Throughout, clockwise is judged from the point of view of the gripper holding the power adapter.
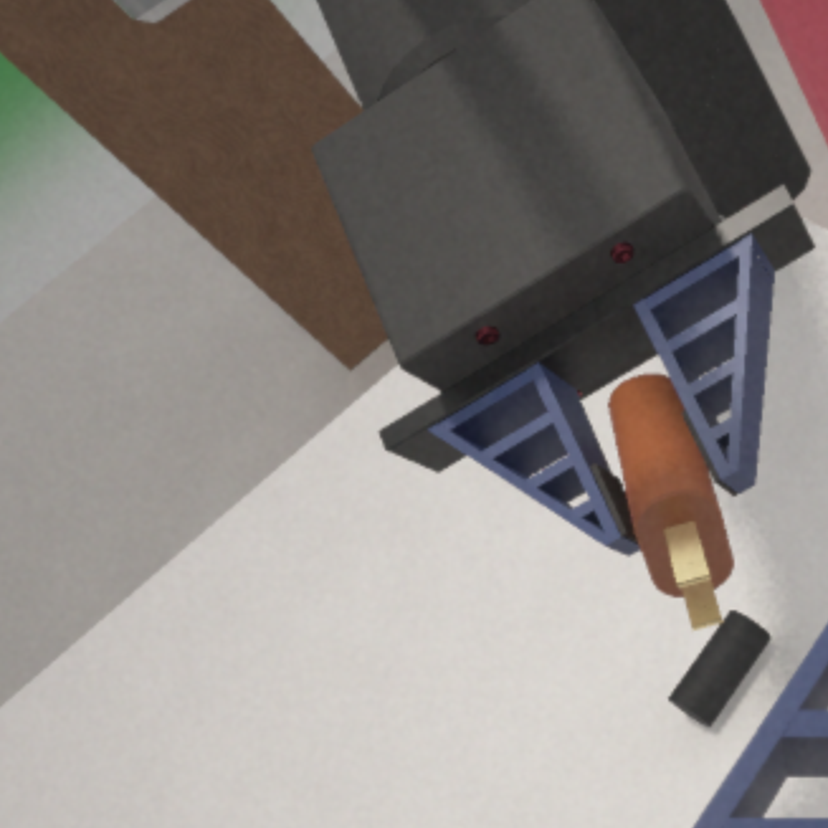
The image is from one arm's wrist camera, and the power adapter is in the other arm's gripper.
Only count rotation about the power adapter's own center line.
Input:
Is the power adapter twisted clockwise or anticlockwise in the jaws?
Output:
Anticlockwise
